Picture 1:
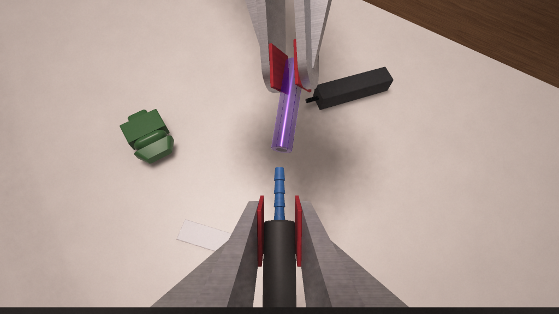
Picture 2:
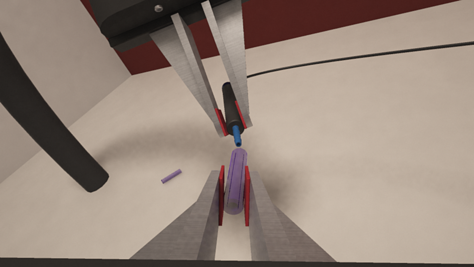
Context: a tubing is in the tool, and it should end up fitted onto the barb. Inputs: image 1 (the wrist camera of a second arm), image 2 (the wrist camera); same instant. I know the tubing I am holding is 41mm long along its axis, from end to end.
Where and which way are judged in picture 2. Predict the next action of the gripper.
Tilt the tubing's rear end 9.2 degrees right, pivoting on its leading end. Shift the tubing 0.5 mm right and 1.8 mm towards the camera. Then slide it straight on.
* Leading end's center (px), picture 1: (281, 150)
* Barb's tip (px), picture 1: (279, 168)
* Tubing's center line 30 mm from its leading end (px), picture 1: (291, 85)
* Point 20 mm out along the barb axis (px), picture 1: (279, 122)
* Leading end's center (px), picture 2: (239, 154)
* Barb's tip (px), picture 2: (238, 144)
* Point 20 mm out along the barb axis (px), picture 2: (242, 163)
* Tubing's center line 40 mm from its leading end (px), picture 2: (232, 204)
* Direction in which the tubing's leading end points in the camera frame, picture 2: [0.08, -0.45, 0.89]
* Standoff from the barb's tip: 8.4 mm
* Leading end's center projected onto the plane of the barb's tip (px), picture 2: (238, 147)
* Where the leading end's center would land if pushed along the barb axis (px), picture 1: (281, 169)
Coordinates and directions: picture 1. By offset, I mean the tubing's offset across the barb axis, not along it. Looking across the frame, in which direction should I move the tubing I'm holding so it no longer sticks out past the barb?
To the left.
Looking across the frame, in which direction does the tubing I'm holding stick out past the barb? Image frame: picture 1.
To the right.
